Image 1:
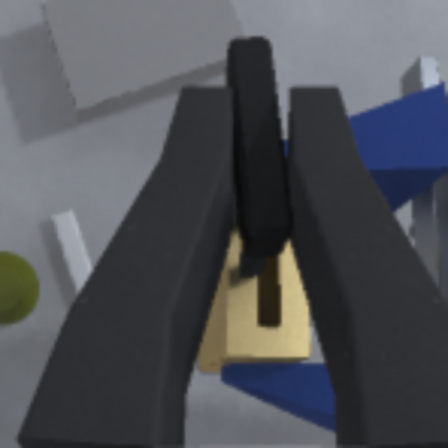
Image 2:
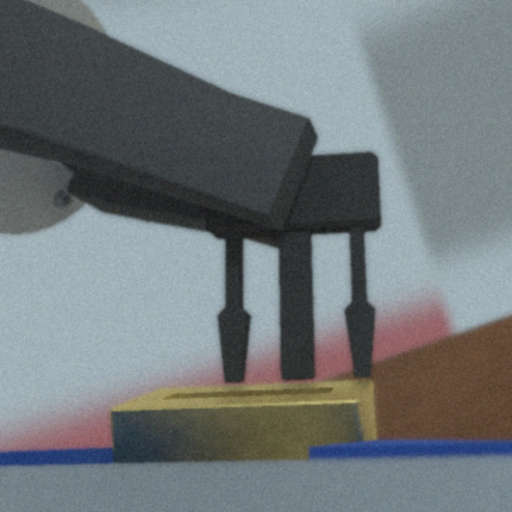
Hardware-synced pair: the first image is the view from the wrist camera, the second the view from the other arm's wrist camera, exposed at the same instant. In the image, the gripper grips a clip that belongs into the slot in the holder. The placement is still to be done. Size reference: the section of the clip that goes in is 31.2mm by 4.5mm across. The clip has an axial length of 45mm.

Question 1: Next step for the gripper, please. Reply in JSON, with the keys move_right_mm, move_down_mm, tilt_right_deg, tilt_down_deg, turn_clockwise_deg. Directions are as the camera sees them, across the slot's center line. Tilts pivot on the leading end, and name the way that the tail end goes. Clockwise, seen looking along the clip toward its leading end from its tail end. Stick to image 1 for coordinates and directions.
{"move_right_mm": 5.8, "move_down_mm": 8.2, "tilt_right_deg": 10, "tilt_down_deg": 0, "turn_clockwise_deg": 6}

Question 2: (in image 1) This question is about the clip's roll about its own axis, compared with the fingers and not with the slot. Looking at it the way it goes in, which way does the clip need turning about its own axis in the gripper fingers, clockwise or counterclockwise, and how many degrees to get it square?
6° clockwise

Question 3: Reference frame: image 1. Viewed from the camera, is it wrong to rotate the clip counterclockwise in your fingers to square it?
Yes
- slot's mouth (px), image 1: [268, 254]
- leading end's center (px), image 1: [243, 214]
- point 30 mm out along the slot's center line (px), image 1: [313, 211]
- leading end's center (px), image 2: [298, 380]
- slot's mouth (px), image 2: [247, 393]
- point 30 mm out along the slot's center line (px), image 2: [236, 231]
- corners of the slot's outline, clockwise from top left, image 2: [160, 399], [173, 393], [334, 387], [329, 393]
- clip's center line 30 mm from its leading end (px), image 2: [295, 230]
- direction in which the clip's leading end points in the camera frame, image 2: [0.04, 0.99, -0.17]
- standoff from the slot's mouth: 1.0 mm
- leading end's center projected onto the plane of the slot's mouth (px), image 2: [298, 385]
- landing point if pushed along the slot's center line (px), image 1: [242, 215]

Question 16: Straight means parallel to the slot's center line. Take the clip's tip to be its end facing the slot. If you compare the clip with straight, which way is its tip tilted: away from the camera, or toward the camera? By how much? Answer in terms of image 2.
Toward the camera, 10 degrees

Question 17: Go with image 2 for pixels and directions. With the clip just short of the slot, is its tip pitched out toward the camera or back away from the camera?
Out toward the camera

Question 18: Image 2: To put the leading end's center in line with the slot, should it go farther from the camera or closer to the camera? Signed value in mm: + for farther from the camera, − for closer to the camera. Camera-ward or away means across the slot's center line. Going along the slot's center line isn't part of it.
-3.0
